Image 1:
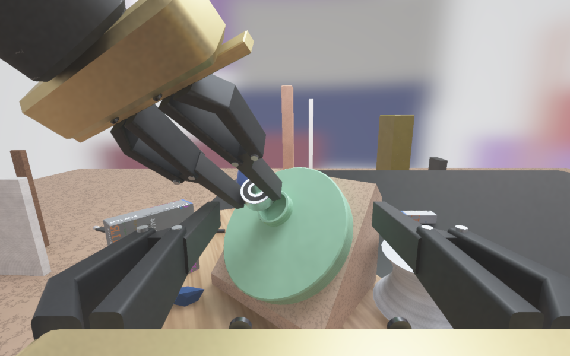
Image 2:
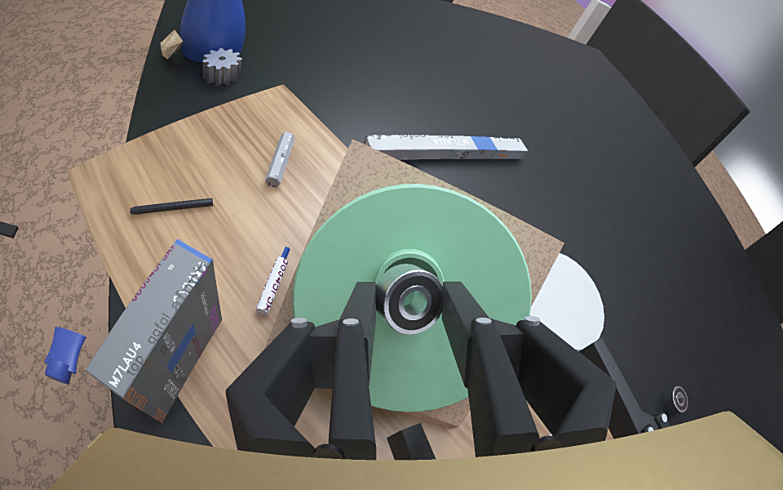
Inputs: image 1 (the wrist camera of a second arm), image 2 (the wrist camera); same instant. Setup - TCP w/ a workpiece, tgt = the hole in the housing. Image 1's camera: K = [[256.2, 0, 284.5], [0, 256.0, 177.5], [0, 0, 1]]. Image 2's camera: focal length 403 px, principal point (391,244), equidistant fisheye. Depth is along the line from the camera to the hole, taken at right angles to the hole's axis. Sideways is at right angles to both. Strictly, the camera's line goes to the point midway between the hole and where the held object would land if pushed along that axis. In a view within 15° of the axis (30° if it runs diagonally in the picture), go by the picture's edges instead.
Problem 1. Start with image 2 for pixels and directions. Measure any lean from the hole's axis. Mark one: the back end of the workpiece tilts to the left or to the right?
right
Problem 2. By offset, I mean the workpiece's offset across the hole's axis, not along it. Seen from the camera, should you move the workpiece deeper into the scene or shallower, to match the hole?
Deeper
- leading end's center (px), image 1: (259,197)
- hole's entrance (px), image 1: (272,206)
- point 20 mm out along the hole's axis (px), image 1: (260,195)
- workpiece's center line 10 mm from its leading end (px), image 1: (257,190)
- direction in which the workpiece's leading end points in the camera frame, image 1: [0.13, 0.58, 0.80]
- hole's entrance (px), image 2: (409,286)
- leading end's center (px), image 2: (403,294)
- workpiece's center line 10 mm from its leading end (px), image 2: (412,301)
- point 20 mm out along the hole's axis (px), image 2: (412,300)
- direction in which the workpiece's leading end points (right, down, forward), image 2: [-0.36, -0.16, 0.92]
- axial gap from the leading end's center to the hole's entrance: 16 mm
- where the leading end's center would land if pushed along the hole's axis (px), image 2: (402,284)
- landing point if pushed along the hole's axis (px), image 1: (269,205)
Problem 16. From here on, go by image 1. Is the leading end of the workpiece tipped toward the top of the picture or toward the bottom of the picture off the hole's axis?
down
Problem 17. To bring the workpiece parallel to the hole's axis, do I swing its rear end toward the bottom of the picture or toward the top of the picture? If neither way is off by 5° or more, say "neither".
down
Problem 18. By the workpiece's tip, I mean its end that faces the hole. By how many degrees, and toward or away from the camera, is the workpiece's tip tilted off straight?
15.0 degrees, away from the camera.
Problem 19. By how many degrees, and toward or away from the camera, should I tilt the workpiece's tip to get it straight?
15.0 degrees, toward the camera.
